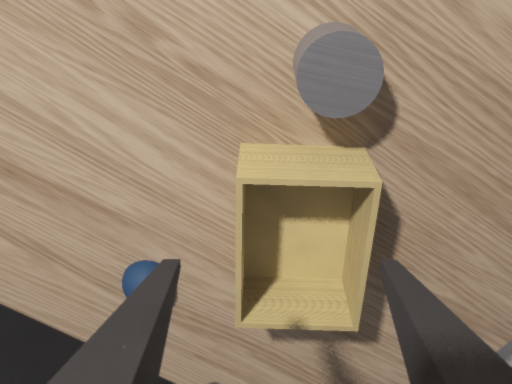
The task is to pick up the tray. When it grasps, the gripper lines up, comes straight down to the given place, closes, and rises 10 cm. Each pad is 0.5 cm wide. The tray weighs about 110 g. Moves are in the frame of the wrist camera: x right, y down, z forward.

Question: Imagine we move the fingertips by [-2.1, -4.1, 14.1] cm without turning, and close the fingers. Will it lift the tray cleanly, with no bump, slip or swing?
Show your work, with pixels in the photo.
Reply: Open fingertips: [182, 173] and [294, 173]
Their height above the table: 1.8 cm
Way in: clear.
The fingers overlap it by 3.9 cm from their tips.
Width at the pads: 0.3 cm
Once gripped, the pads press on it head-on.
Weight: about 110 g
Center of mass: [298, 232], 6.1 cm horizontally from the middle of where it's gripped
The pads can hold that.
Answer: Yes.
